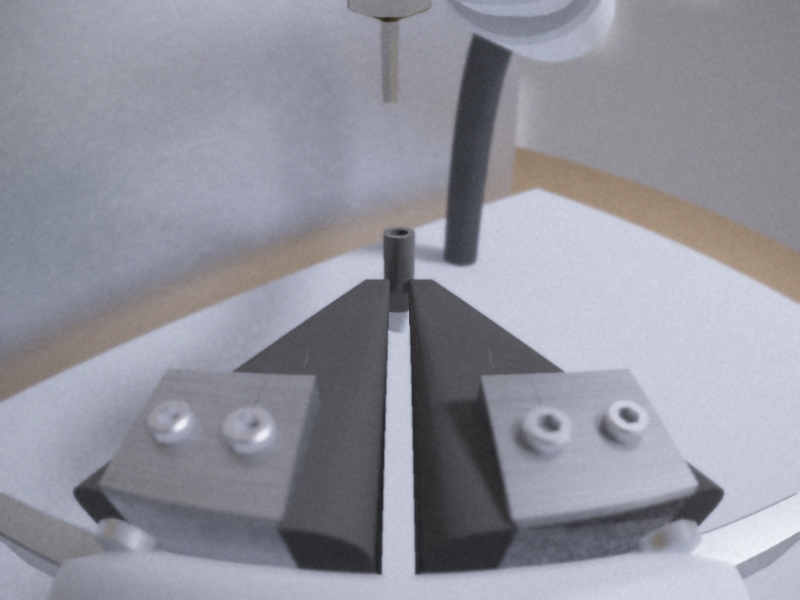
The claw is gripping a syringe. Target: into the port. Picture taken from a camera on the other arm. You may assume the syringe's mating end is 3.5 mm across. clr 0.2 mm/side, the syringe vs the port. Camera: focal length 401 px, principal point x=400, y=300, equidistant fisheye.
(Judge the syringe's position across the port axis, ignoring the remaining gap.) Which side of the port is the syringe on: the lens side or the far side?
the lens side
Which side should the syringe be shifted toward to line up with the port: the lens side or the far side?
the far side
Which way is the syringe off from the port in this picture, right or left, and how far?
Left, 2 mm
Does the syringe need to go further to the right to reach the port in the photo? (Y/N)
Y
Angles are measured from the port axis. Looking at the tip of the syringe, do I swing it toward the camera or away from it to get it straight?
Away
